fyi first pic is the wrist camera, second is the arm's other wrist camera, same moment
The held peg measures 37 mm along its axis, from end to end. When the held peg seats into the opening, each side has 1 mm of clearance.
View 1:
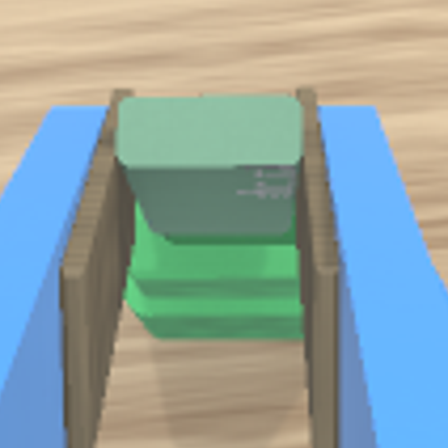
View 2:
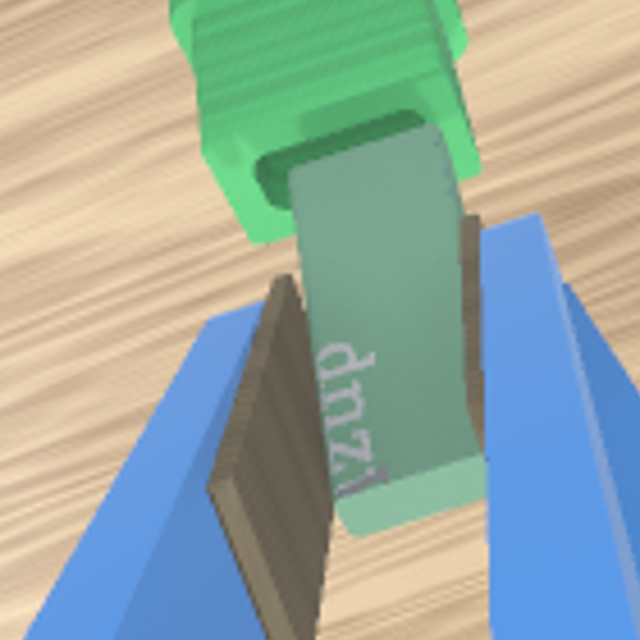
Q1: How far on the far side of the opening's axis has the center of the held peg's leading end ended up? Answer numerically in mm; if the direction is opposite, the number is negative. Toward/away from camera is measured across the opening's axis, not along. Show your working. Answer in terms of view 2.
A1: Tip at (369, 166), opening at (345, 160)
Gap along the axis ≈ 2.0 mm
Pushed straight in, it lands at (367, 151)
Its miss has a component of 4.8 px closer to the camera
Scale that way ≈ 7.74 px/mm
Offset = 4.8 / 7.74 = 0.6 mm
Answer: -0.6

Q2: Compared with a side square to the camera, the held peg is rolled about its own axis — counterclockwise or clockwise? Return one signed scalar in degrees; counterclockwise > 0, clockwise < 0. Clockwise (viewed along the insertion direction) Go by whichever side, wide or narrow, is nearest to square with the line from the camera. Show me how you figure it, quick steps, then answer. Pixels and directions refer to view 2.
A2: Across its tip, its midline runs from (294, 191) to (445, 141)
Square to the camera, that would run from (291, 181) to (448, 151)
So it's rolled about 10° counterclockwise
Answer: 10
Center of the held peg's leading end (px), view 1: (219, 206)
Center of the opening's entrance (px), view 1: (241, 207)
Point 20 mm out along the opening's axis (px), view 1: (239, 171)
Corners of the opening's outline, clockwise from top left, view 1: (161, 171), (321, 170), (322, 244), (160, 245)
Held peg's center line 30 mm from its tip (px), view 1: (211, 147)
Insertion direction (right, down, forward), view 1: [-0.01, 0.30, 0.95]
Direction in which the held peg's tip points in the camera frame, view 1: [-0.01, 0.30, 0.95]
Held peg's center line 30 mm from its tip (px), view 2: (419, 422)
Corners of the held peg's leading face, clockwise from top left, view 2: (284, 170), (437, 120), (453, 162), (304, 210)
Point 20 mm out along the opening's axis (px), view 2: (373, 319)
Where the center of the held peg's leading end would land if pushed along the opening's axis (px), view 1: (220, 209)
